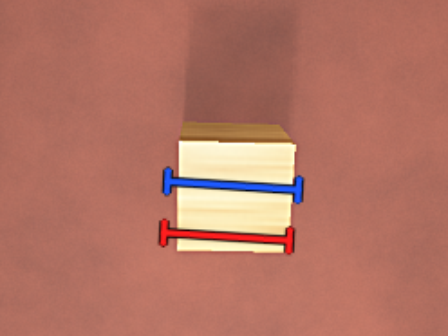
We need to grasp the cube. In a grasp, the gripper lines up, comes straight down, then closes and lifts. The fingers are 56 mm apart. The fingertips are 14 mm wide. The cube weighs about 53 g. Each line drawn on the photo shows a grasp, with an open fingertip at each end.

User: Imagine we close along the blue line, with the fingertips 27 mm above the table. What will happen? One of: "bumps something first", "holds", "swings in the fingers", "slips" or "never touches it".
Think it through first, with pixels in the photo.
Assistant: Open fingertips: (167, 181) and (298, 189)
Way in: clear.
The fingers overlap it by 18 mm from their tips.
Width at the pads: 44 mm
Once gripped, the pads press on it head-on.
Weight: about 53 g
Center of mass: (231, 182), 0 mm horizontally from the middle of where it's gripped
The pads can hold that.
Answer: holds
